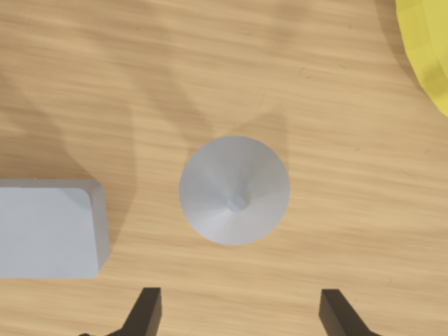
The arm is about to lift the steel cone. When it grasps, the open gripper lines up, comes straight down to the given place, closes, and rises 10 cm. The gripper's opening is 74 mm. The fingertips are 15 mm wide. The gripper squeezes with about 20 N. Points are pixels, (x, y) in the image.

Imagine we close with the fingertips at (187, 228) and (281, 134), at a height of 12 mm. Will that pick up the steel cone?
No
